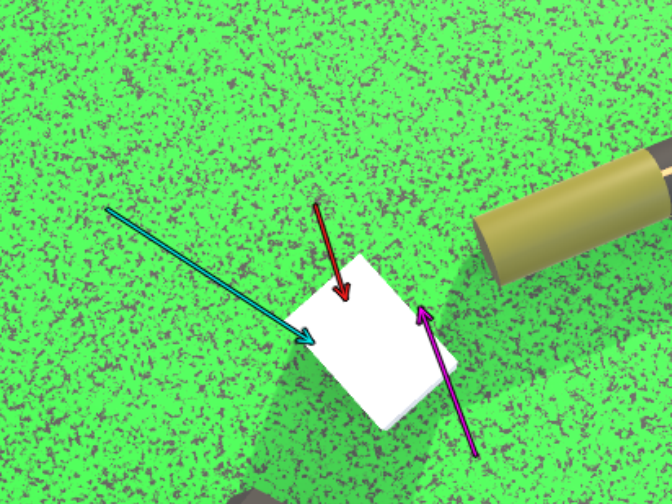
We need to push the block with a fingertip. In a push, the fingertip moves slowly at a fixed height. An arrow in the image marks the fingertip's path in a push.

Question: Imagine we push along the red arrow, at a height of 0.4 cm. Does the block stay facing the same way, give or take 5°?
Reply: Yes.
